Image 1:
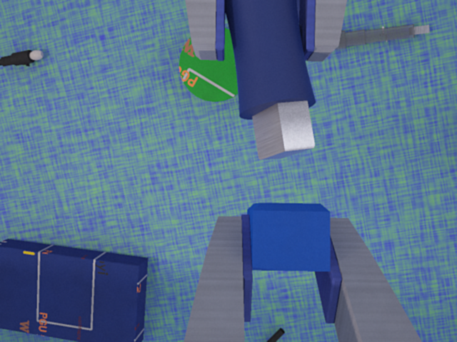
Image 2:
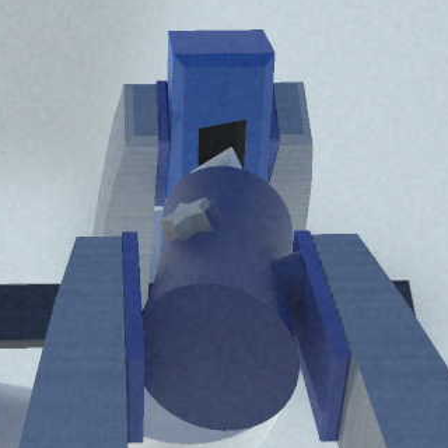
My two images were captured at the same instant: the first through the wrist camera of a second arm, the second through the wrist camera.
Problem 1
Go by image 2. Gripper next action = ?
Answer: Tilt the gripped piece's tail end 9° right and 4° to the far side, pivoting on its tip. Twist it 26° clockwise, as seen from its tail end. Then guide it straight in.
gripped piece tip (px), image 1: [284, 154]
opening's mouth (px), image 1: [284, 203]
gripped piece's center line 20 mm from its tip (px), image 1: [273, 84]
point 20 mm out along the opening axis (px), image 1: [284, 130]
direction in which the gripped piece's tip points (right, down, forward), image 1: [0.15, 0.98, -0.10]
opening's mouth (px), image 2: [221, 162]
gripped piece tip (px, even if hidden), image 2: [229, 194]
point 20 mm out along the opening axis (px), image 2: [234, 213]
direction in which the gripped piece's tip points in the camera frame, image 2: [0.17, -0.39, 0.91]
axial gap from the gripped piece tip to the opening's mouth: 13 mm
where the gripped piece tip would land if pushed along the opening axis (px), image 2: [220, 162]
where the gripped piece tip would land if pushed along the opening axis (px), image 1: [284, 203]
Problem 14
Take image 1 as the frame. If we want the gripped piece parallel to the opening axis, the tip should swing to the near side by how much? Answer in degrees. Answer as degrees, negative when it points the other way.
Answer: 0
